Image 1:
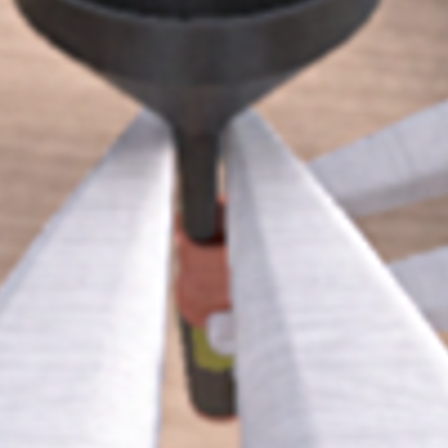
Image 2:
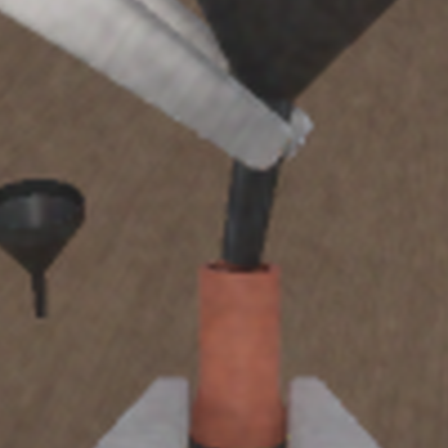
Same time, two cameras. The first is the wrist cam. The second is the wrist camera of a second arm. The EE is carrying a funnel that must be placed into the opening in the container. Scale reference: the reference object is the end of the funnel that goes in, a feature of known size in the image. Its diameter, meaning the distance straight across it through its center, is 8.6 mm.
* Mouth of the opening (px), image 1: (210, 224)
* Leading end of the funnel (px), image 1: (198, 225)
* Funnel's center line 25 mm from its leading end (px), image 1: (197, 129)
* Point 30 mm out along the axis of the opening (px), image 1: (204, 131)
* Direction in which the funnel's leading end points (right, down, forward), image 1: [-0.01, 0.70, 0.72]
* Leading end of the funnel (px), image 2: (240, 260)
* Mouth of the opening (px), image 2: (239, 266)
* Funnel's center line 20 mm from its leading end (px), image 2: (260, 142)
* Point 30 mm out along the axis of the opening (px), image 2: (241, 83)
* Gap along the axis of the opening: 0.7 mm
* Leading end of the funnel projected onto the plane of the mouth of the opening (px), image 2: (240, 264)
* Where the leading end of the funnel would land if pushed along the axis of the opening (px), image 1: (198, 226)

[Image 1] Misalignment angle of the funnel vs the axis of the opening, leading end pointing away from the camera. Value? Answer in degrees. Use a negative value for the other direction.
-9.5

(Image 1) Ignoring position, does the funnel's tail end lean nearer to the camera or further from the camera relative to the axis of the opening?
Further

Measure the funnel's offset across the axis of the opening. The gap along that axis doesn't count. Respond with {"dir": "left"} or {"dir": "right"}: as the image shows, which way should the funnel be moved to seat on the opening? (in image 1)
{"dir": "right"}

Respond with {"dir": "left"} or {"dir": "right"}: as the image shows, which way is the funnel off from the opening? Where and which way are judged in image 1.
{"dir": "left"}

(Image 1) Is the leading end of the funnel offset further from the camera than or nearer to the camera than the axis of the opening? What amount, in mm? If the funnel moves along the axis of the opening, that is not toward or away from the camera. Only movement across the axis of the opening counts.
0.4 mm nearer

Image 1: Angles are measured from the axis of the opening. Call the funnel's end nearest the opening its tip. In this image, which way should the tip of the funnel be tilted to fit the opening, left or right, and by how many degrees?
Right, 2.6 degrees

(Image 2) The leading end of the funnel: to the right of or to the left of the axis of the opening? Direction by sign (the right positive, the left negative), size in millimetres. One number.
0.2

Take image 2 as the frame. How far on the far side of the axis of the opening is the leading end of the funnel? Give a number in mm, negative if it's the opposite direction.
2.3
